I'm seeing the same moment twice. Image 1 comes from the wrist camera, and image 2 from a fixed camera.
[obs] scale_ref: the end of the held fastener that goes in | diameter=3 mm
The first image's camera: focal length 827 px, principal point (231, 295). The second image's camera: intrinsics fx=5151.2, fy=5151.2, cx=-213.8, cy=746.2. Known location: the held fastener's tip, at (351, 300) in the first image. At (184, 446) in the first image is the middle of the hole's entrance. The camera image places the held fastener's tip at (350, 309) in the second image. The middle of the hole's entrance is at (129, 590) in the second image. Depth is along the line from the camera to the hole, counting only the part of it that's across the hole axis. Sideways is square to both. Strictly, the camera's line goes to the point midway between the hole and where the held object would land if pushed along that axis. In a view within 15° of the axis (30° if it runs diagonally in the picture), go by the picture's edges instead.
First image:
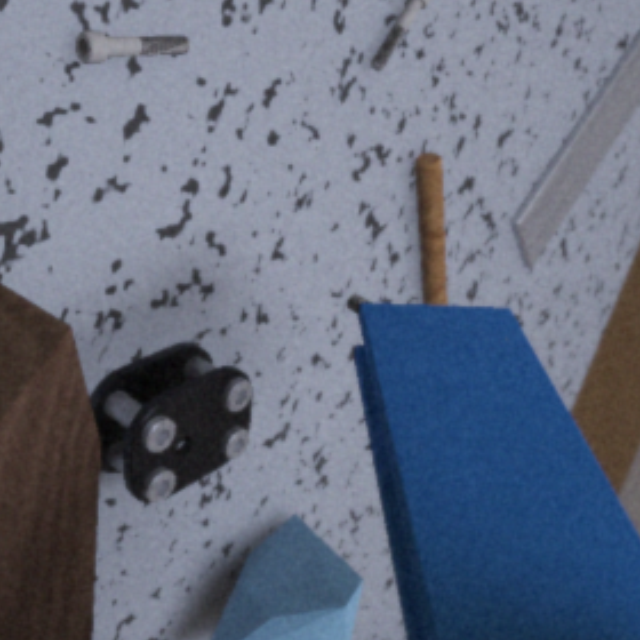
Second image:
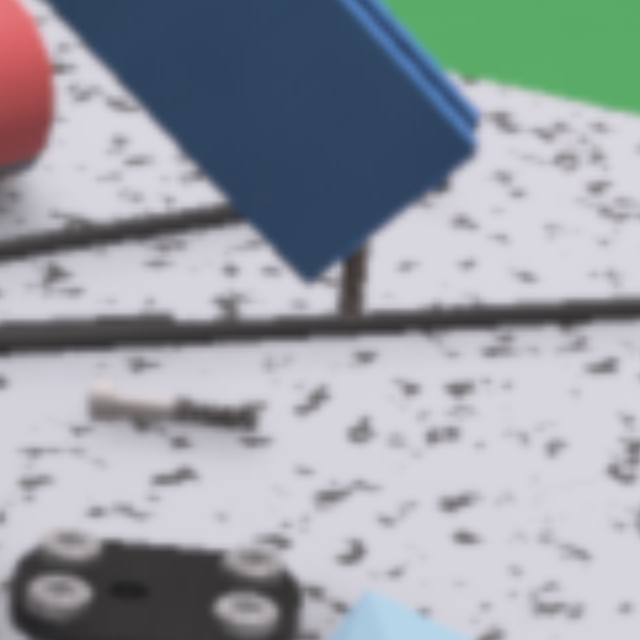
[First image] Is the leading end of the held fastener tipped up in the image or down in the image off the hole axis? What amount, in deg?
Can't tell exactly from this view: probably between 35.0° up and 6.0° down. I'd look again from closer, or from another side.
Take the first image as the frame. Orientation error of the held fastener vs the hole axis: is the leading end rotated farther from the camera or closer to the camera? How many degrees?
Hard to tell from this view: probably between 25.0° closer and 16.0° farther. A closer look or another angle would help.
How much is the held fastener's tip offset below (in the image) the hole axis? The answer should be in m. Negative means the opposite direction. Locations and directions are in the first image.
-0.0363
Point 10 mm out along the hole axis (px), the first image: (221, 472)
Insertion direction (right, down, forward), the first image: [-0.69, -0.35, 0.64]
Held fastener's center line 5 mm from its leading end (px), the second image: (354, 268)
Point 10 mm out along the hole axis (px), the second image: (135, 503)
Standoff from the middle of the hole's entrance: 0.0196 m
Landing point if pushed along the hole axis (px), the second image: (334, 477)
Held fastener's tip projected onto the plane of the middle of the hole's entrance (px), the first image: (266, 262)
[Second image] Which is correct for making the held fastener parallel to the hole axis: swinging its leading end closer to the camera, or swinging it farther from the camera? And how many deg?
Closer, 5.7°
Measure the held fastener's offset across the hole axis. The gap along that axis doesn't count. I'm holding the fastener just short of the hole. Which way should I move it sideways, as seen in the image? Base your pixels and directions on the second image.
Left.
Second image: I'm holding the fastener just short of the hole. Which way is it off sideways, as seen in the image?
Right.
